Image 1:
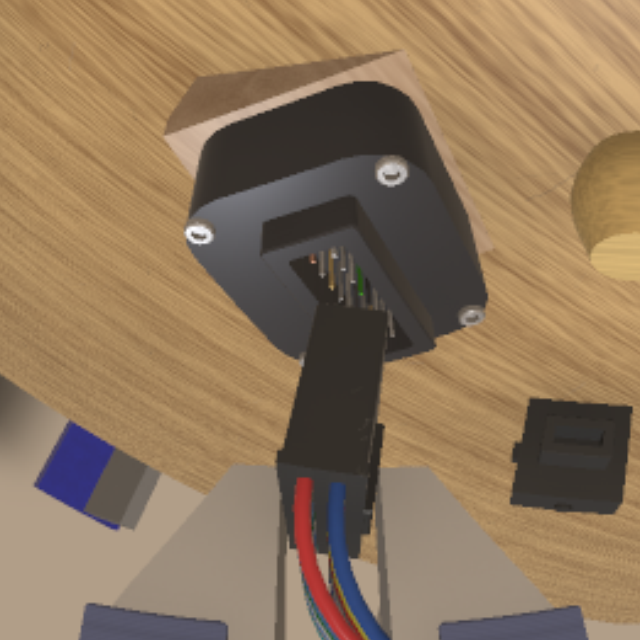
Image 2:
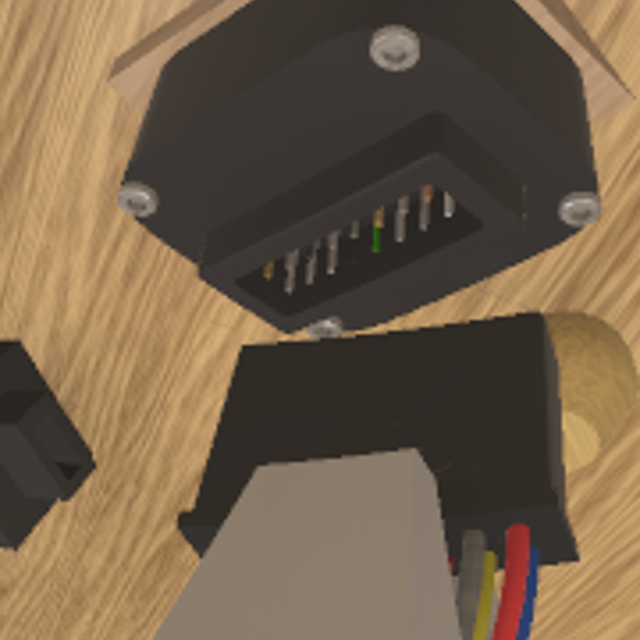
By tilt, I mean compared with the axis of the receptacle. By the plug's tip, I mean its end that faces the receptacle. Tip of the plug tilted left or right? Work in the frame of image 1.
Right
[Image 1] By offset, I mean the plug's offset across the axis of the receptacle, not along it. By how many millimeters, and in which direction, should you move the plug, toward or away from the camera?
7.8 mm away from the camera
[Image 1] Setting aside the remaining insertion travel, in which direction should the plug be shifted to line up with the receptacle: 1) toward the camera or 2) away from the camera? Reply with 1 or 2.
2
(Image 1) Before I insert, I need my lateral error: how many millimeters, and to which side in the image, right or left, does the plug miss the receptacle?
1.7 mm, left
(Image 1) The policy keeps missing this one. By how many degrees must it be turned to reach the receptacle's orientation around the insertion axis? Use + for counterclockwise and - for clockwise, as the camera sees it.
25°
